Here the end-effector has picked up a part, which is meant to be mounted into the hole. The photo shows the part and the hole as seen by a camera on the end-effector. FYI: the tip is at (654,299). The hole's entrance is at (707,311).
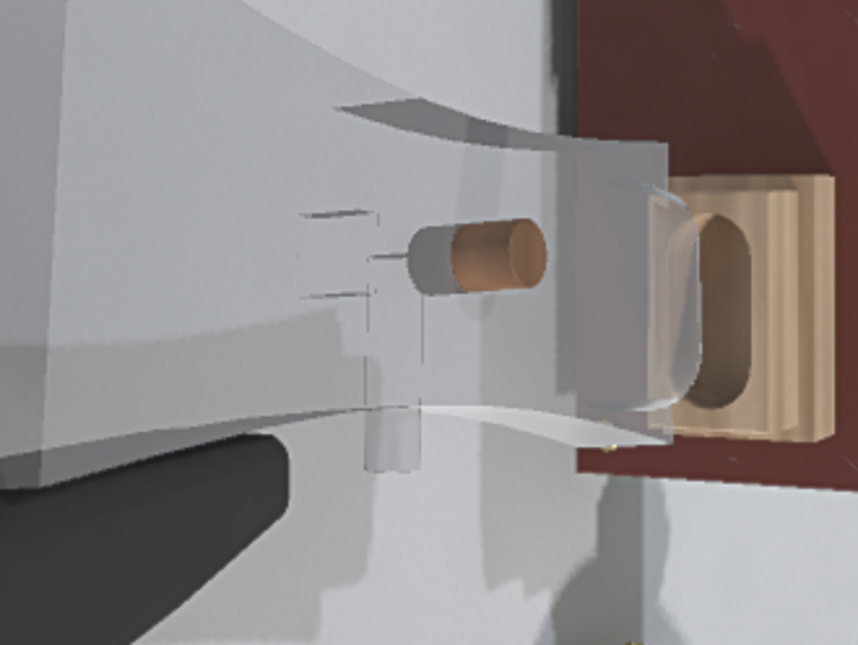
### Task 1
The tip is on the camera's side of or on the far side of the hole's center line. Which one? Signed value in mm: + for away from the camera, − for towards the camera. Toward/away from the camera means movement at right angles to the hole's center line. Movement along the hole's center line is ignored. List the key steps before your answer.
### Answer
Tip at (654,299), hole at (707,311)
Gap along the axis ≈ 19.9 mm
Pushed straight in, it lands at (739,288)
Its miss has a component of 34.2 px towards the camera
Scale that way ≈ 7.72 px/mm
Offset = 34.2 / 7.72 = 4.4 mm
Answer: -4.4
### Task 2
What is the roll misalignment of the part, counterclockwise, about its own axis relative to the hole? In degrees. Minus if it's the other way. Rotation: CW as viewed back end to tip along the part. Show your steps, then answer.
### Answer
Across its tip, its midline runs from (652,197) to (656,403)
Matched to the hole, that would run from (661,196) to (647,403)
So it's rolled about 5° counterclockwise
Answer: 5
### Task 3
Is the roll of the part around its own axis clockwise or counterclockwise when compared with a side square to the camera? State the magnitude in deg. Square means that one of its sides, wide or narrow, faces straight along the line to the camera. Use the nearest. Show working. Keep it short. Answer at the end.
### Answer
Across its tip, its midline runs from (652,197) to (656,403)
Square to the camera, that would run from (673,197) to (635,402)
So it's rolled about 12° counterclockwise
Answer: 12° counterclockwise
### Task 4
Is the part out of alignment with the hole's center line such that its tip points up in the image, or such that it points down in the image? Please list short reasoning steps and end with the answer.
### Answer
Tip at (654,299)
50 mm back along its center line: (323,244)
If it were straight, that would be at (283,344)
The difference has a component of 93.2 px up in the image
At about 14.9 px/mm, that's 93.2 / 14.9 = 6.3 mm
Its back end leans asin(6.3 / 50) = 7° that way, so its tip points down in the image
Answer: Down
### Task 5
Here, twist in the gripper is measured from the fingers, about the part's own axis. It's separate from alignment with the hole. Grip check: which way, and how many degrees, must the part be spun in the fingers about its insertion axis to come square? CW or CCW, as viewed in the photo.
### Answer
CW 5°
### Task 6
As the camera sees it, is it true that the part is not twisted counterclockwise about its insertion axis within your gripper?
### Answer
No
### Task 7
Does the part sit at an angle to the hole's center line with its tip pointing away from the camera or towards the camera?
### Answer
Away
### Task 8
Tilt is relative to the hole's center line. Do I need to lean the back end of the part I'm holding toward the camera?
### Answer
No.
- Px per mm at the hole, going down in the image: 8.5
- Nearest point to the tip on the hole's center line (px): (619,324)
